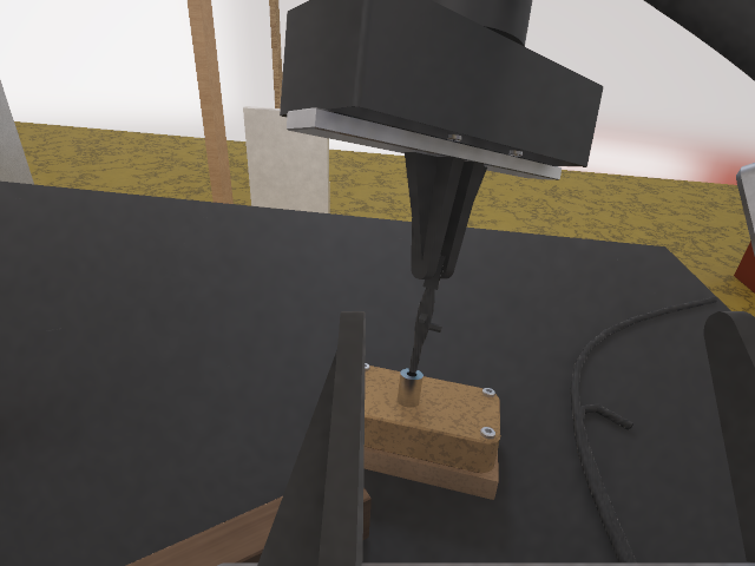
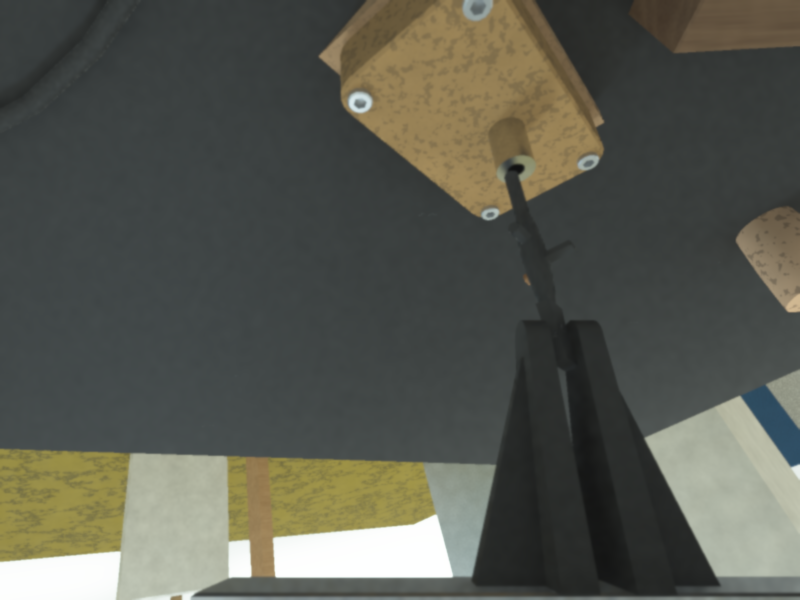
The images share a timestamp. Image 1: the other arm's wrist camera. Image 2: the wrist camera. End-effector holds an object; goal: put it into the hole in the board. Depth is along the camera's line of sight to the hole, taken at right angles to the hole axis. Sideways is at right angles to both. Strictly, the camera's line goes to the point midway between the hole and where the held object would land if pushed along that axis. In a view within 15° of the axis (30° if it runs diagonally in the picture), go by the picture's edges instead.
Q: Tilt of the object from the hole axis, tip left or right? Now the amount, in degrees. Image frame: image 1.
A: left, 4°
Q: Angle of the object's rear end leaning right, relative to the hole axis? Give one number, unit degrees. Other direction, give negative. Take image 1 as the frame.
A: 4
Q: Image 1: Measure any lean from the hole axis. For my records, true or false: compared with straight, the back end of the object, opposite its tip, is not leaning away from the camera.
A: True
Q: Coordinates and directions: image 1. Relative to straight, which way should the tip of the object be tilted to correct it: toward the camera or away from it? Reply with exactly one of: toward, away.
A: toward
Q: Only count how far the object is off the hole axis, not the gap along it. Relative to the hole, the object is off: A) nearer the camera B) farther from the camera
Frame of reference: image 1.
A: B
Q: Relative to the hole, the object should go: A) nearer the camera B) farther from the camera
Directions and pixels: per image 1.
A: A
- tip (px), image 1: [412, 370]
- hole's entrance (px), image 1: [411, 374]
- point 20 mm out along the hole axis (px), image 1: [417, 332]
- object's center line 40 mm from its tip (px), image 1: [430, 288]
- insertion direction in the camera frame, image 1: [-0.11, 0.95, 0.30]
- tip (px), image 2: [511, 175]
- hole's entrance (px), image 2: [516, 169]
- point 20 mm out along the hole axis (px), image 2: [532, 231]
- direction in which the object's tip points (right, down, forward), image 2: [-0.07, -0.83, 0.55]
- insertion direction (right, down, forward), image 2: [-0.08, -0.88, 0.47]
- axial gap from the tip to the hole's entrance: 1.0 mm
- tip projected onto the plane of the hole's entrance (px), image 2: [510, 173]
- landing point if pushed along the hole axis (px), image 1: [412, 372]
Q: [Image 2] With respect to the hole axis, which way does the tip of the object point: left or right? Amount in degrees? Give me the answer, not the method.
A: left, 2°
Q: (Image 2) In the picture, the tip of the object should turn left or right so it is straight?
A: right
